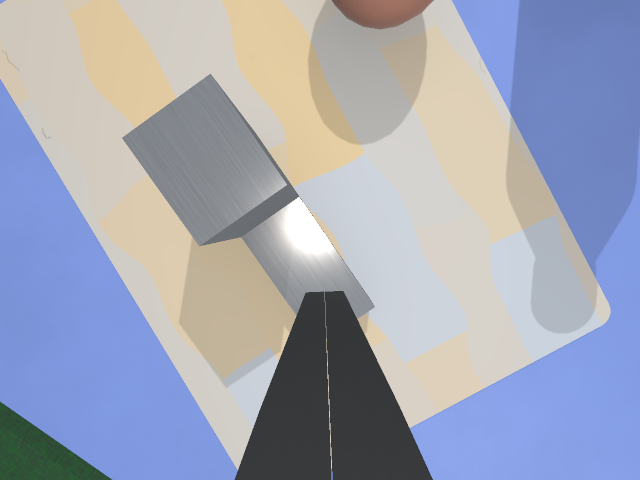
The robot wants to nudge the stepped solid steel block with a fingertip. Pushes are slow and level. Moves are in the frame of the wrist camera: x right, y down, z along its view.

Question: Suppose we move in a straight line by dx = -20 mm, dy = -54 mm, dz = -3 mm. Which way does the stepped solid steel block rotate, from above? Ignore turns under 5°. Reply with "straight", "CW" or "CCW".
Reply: CCW

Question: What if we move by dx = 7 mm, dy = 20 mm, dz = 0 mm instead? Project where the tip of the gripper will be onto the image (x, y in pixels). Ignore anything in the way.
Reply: (342, 352)

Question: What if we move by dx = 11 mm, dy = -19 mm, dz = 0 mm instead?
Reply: (353, 248)
